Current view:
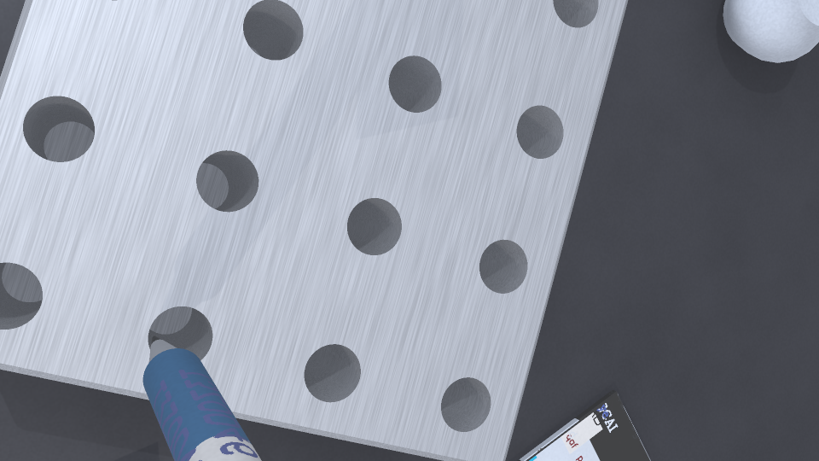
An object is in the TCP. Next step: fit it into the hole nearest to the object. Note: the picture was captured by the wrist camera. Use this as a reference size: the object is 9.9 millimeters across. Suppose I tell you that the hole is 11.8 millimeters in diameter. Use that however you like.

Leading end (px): (154, 338)
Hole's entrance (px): (180, 337)
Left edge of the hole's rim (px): (148, 339)
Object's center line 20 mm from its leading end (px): (176, 380)
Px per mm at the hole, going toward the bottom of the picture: 5.3

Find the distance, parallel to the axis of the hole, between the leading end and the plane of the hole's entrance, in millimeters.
Hard to tell from nearly end-on: about 0 to 6 mm. A side view would help.
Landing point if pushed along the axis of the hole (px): (154, 338)
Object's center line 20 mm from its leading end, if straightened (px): (160, 357)

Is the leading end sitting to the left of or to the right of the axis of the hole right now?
Left

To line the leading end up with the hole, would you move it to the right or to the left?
Right

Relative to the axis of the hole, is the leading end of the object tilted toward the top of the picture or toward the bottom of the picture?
Up
